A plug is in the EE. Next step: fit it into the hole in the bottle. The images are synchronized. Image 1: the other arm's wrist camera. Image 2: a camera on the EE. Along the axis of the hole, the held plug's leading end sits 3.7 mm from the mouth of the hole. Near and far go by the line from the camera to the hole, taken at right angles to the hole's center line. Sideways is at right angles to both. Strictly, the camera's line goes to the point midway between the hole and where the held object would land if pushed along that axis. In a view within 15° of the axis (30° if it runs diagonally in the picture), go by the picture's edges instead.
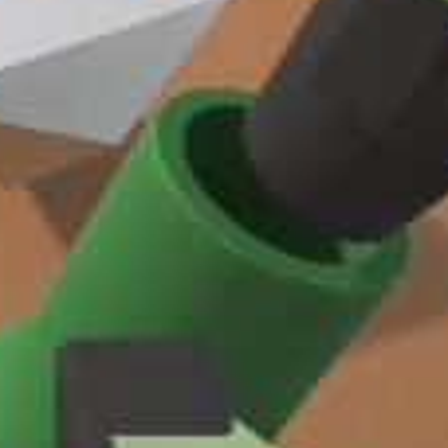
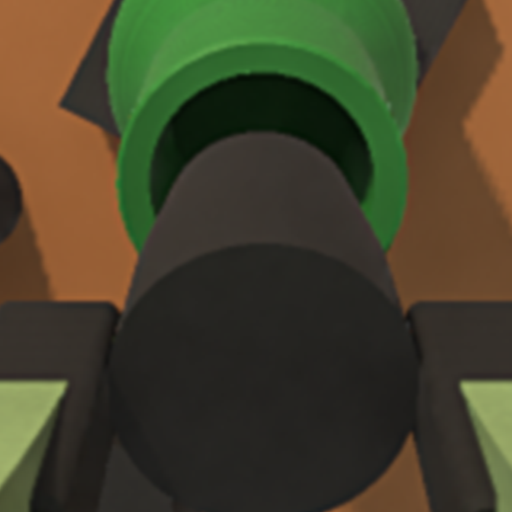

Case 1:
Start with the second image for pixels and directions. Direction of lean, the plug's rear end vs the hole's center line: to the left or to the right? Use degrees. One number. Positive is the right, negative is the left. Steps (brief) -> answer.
Leading end at (261, 221)
20 mm back along its center line: (263, 343)
If it were straight, that would be at (260, 313)
The difference has a component of 2.5 px to the right
At about 14.5 px/mm, that's 2.5 / 14.5 = 0.2 mm
Its rear end leans asin(0.2 / 20) = 1° that way, so its leading end points to the left
=> 1
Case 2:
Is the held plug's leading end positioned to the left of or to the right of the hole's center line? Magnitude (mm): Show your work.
Leading end at (261, 221), hole at (261, 182)
Gap along the axis ≈ 3.7 mm
Pushed straight in, it lands at (261, 207)
Its miss has a component of 0.7 px to the left
Scale that way ≈ 11.6 px/mm
Offset = 0.7 / 11.6 = 0.1 mm
=> 0.1 mm left
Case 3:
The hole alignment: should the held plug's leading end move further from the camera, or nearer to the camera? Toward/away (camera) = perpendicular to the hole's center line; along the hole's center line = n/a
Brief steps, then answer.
The second image: leading end at (261, 221), hole at (261, 182)
The first image: leading end at (321, 169), hole at (282, 181)
Let g be the gap along the axis, d the offset away from the second image's camera, and s the offset to the right in the second image
s ≈ -0.1 mm
In the second image it looks 3.2 mm out along the axis: 0.28 g + 0.96 d = 3.2
In the first image it looks 2.8 mm out along the axis: 0.85 g - 0.17 d + 0.51 s = 2.8
Solving: g = 3.8 mm, d = 2.2 mm
=> nearer
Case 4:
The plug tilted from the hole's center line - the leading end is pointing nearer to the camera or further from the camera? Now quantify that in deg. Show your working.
Leading end at (261, 221)
20 mm back along its center line: (263, 343)
If it were straight, that would be at (260, 313)
The difference has a component of 30.6 px further from the camera
At about 13.88 px/mm, that's 30.6 / 13.88 = 2.2 mm
Its rear end leans asin(2.2 / 20) = 6° that way, so its leading end points nearer to the camera
=> 6° nearer
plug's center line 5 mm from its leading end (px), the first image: (355, 132)
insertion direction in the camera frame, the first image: [-0.37, 0.78, 0.51]
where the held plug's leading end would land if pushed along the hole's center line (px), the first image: (300, 199)
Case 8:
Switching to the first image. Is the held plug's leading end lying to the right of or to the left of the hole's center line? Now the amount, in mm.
2.1 mm right
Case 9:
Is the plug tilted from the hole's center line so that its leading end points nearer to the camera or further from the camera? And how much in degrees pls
1° further
